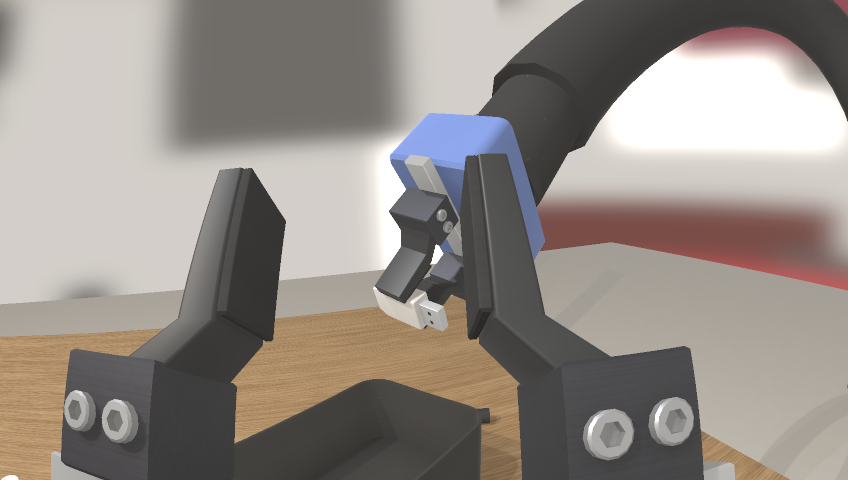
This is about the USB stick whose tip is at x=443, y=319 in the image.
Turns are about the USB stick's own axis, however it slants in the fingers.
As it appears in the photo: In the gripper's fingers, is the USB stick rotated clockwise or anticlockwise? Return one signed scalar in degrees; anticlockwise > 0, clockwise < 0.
-20.1

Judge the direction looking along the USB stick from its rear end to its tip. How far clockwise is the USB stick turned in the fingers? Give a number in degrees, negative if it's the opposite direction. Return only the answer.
-20.1

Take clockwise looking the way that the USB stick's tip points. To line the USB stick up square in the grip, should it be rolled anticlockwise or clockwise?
clockwise
